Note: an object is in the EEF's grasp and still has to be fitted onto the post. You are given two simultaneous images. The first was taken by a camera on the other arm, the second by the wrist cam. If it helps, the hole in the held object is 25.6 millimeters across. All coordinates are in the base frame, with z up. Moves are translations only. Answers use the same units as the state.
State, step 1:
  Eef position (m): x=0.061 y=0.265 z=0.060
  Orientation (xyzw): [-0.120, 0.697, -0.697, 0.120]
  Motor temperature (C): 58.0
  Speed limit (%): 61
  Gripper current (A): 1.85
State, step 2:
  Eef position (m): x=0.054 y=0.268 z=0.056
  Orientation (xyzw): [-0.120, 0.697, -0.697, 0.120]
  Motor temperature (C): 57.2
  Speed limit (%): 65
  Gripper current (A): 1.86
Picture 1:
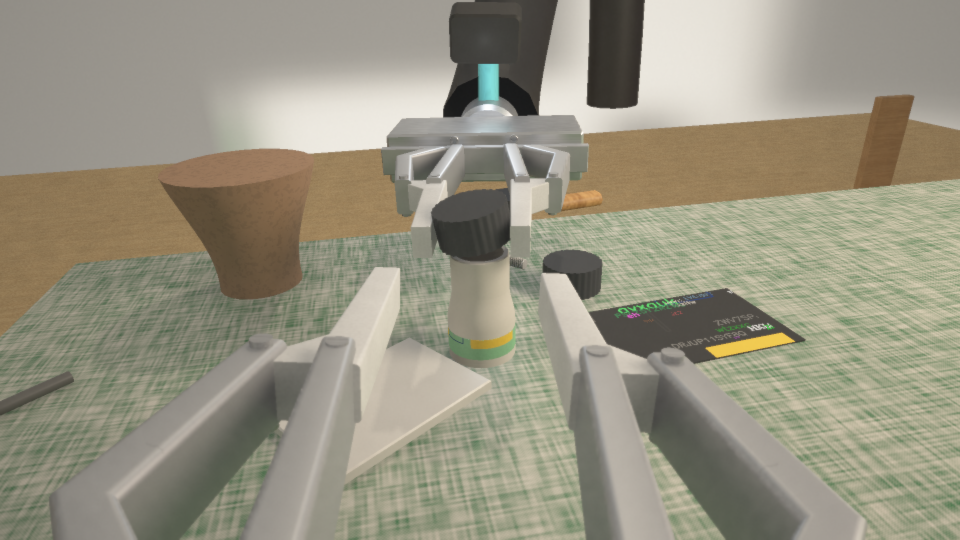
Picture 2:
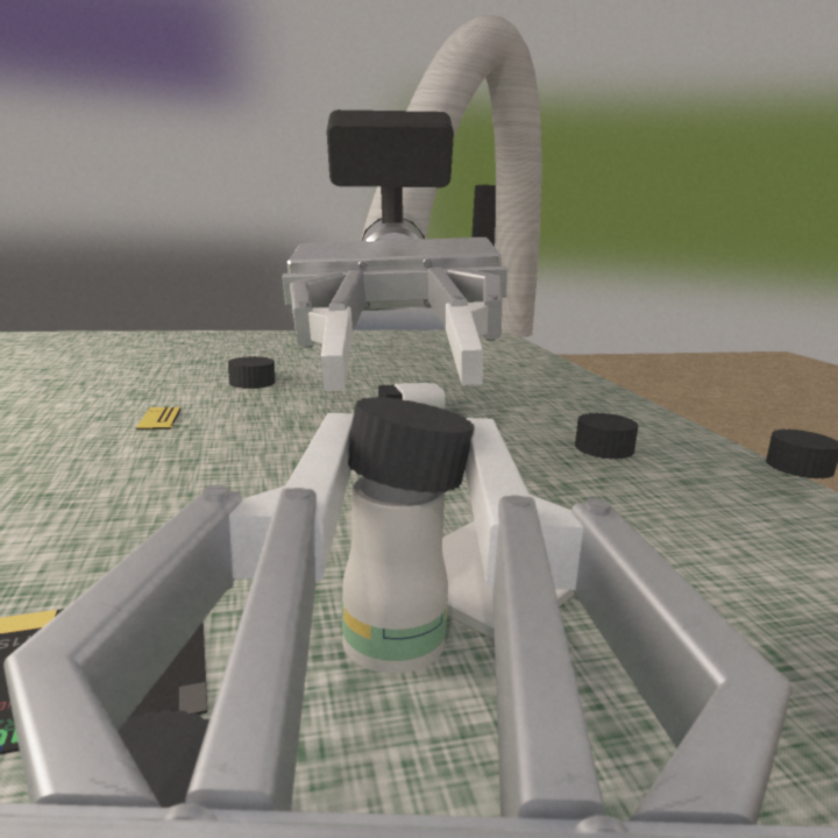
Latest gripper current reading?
1.86 A
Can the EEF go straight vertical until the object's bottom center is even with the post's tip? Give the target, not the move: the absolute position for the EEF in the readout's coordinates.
x=0.054 y=0.268 z=0.051
